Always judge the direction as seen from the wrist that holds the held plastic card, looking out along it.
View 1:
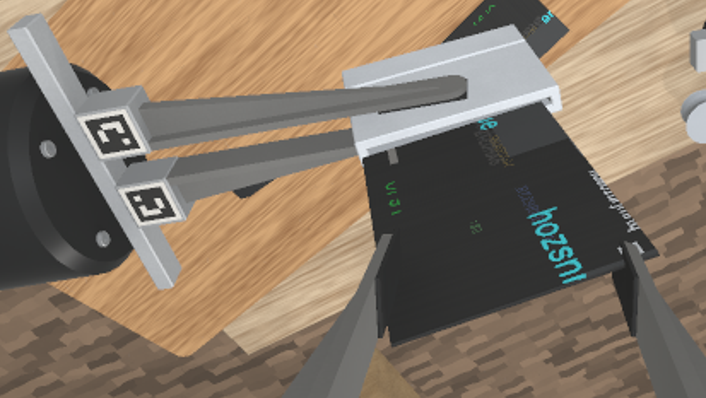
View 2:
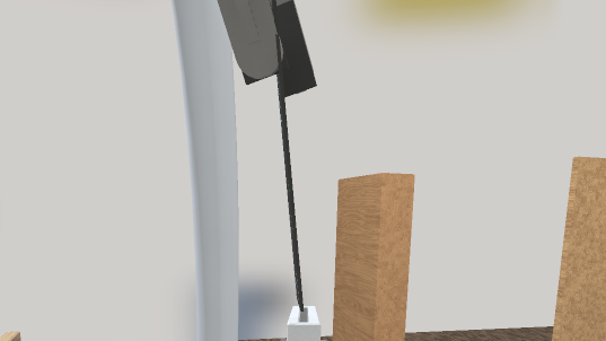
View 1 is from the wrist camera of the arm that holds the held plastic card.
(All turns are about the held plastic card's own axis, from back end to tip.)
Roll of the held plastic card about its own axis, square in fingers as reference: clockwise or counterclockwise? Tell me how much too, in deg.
Counterclockwise, 13 degrees
